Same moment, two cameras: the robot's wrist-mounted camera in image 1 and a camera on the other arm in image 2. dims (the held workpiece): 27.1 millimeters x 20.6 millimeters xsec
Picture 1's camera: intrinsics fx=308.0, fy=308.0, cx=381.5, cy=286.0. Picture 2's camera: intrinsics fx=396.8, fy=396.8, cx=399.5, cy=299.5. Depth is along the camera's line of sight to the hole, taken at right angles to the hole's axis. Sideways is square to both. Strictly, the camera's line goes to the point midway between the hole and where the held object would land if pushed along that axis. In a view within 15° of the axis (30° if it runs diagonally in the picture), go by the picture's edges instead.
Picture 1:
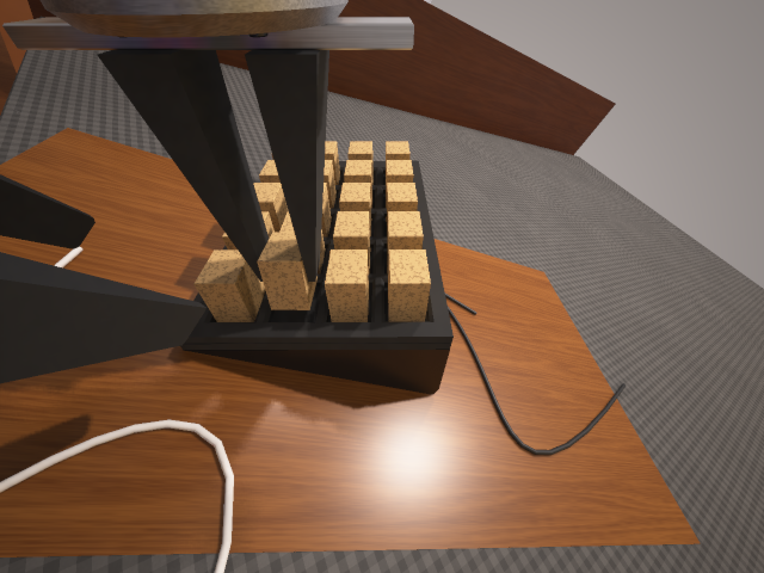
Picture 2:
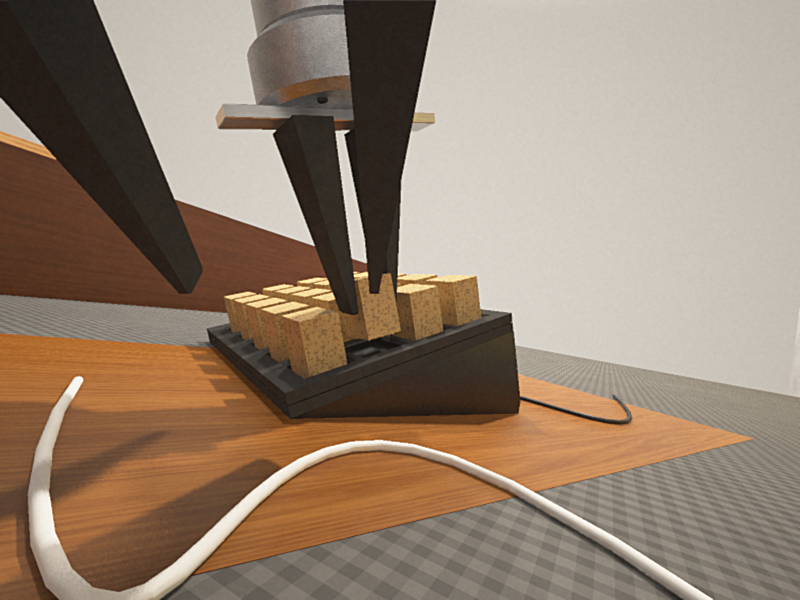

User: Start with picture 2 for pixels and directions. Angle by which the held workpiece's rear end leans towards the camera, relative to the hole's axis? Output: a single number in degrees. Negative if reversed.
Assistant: -5

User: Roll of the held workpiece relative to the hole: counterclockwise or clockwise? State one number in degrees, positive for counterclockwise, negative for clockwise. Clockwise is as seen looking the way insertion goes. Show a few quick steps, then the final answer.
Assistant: Across its leading end, its midline runs from (357, 338) to (388, 330)
Matched to the hole, that would run from (357, 338) to (388, 330)
So it's rolled about 0°
=> 0

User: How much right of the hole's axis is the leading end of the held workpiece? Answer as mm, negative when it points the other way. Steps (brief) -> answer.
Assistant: Leading end at (373, 334), hole at (370, 344)
Gap along the axis ≈ 5.9 mm
Pushed straight in, it lands at (374, 344)
Its miss has a component of 3.9 px right
Scale that way ≈ 1.75 px/mm
Offset = 3.9 / 1.75 = 2.2 mm
=> 2.2
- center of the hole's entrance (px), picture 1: (295, 298)
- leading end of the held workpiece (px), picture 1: (295, 293)
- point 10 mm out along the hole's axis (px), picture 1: (291, 286)
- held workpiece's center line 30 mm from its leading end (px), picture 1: (286, 250)
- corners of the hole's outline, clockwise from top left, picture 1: (280, 280), (320, 279), (312, 319), (267, 319)
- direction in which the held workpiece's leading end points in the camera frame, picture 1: [-0.02, 0.76, 0.65]
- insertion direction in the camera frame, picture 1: [0.00, 0.70, 0.72]
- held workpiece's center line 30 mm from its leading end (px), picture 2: (363, 282)
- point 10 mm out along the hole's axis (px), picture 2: (368, 327)
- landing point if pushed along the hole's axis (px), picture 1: (297, 300)
